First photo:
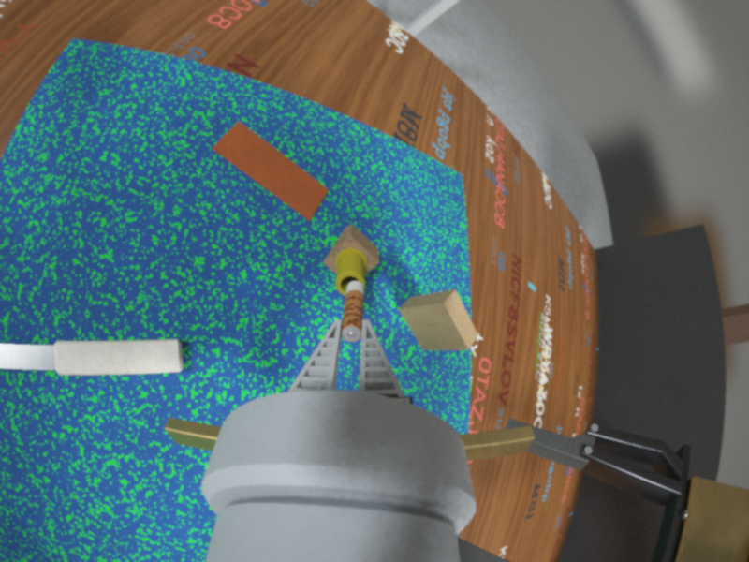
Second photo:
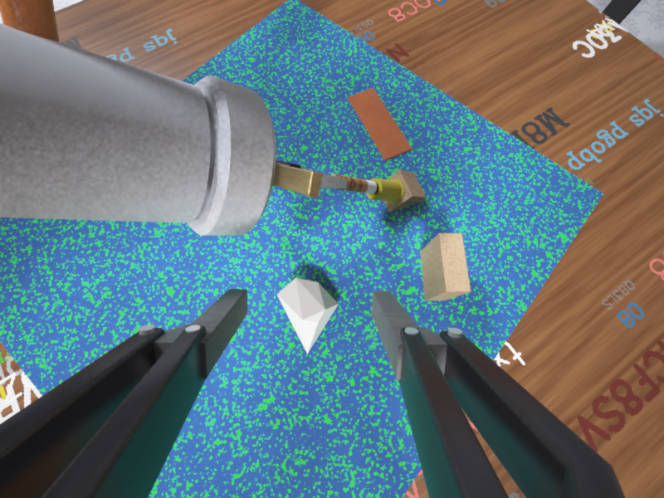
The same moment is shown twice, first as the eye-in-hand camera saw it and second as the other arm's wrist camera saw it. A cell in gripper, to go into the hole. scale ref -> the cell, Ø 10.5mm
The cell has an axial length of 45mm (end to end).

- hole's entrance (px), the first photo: (350,284)
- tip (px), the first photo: (355,288)
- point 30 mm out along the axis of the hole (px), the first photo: (349,313)
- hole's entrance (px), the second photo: (373,189)
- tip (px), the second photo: (372,187)
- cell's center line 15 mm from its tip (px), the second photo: (359,185)
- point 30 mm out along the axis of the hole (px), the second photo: (349,186)
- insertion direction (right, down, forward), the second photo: [0.74, -0.07, 0.67]
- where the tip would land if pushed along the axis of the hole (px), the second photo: (376,188)
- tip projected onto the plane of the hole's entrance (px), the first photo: (355,282)
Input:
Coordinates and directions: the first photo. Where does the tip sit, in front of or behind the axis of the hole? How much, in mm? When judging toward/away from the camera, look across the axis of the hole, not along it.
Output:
in front, 1.5 mm
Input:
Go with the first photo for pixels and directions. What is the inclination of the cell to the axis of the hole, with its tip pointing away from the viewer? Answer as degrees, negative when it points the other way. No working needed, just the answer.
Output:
2
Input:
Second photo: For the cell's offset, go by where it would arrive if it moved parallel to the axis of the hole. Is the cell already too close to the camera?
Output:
Yes
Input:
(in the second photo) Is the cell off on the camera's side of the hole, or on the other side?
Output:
the camera's side
